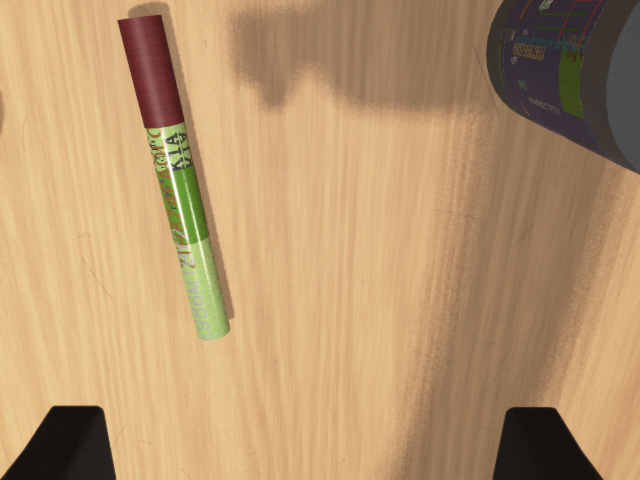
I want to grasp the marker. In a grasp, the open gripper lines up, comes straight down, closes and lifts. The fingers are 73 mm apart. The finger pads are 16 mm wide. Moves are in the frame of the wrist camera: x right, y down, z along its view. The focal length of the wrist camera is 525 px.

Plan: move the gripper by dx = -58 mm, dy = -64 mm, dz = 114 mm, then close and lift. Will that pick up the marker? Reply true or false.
false

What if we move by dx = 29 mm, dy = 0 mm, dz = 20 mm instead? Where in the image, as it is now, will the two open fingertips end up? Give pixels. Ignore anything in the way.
[275, 409] and [595, 410]

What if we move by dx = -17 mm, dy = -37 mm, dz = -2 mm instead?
[17, 245] and [412, 249]
